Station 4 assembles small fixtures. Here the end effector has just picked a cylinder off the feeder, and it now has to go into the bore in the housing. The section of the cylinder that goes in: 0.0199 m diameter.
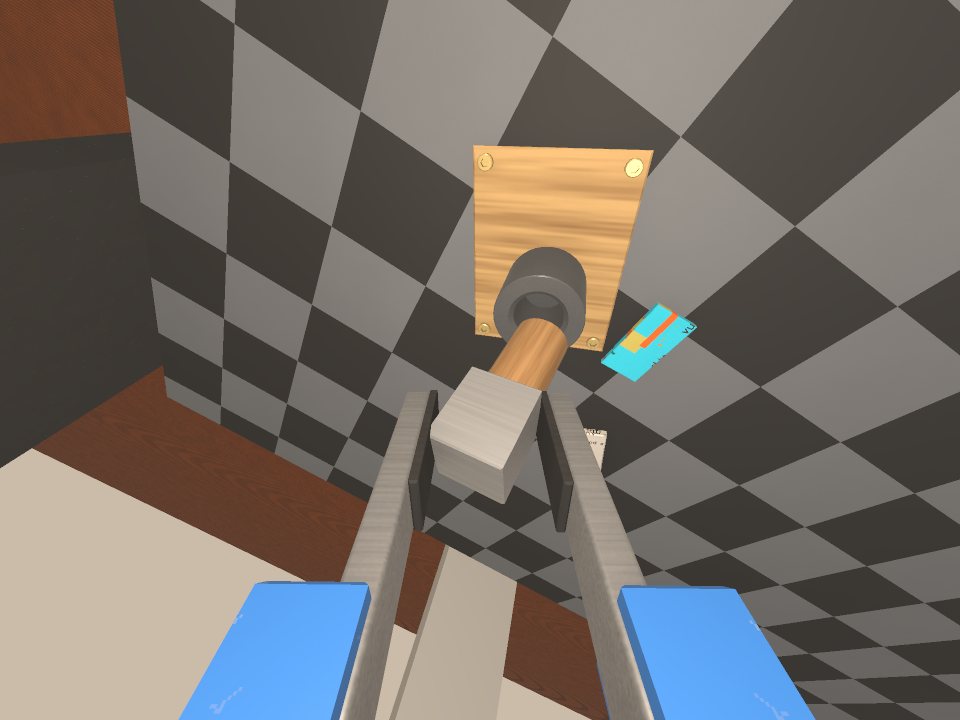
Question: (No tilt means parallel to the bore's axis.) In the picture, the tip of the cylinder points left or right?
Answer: right
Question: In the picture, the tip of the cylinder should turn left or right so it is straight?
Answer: left
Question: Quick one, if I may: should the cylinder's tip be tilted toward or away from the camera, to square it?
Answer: Away
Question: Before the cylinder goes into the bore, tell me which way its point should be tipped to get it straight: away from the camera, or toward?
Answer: Away
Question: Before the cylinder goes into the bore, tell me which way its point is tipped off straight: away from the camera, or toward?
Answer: Toward
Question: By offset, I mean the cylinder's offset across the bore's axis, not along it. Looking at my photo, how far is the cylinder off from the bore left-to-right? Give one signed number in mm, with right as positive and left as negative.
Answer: +3.4 mm
